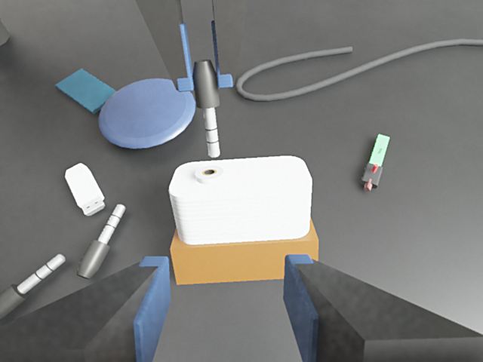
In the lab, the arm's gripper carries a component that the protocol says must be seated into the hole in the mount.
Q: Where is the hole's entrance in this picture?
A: (209, 172)

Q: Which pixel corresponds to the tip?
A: (214, 155)

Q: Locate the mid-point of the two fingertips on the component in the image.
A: (205, 86)

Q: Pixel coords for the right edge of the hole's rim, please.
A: (214, 171)

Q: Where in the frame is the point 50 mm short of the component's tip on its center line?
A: (203, 66)

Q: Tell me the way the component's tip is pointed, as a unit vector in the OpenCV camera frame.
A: [0.07, 0.87, 0.49]

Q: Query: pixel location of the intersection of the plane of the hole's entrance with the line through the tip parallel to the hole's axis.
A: (216, 171)

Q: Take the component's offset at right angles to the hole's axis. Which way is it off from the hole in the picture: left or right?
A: Right

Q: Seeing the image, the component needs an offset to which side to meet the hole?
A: The left

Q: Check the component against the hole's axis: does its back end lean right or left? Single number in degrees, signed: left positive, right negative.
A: 0

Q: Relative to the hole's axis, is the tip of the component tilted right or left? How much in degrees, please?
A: 0°

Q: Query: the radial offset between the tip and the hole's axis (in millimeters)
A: 4.2 mm
